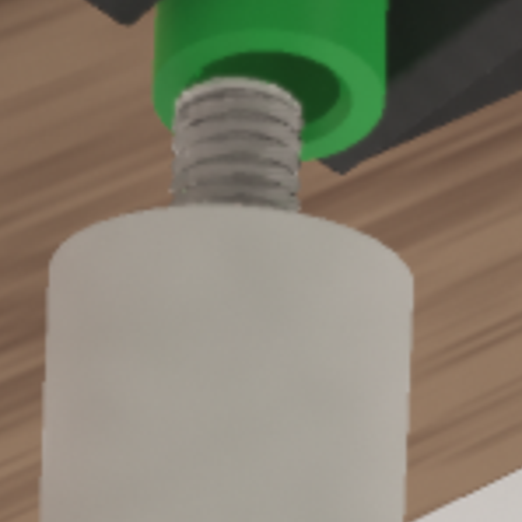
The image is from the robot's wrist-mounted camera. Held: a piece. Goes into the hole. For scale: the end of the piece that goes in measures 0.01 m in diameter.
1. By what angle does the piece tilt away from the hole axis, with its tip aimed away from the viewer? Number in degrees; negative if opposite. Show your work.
If it were straight, the piece would be seen about 59° from end-on
It's seen about 62° from end-on
Its back end leans 62 - 59 = 3° away from the viewer, so its tip points toward the viewer
So: -3

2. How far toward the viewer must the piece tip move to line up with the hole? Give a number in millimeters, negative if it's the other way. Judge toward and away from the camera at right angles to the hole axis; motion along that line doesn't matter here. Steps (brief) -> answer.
Tip at (238, 108), hole at (267, 101)
Gap along the axis ≈ 0.7 mm
Pushed straight in, it lands at (238, 100)
Its miss has a component of 0.3 px toward the viewer
Scale that way ≈ 7.58 px/mm
Offset = 0.3 / 7.58 = 0.0 mm
So: 0.0
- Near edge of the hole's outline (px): (270, 58)
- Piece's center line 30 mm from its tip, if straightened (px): (225, 491)
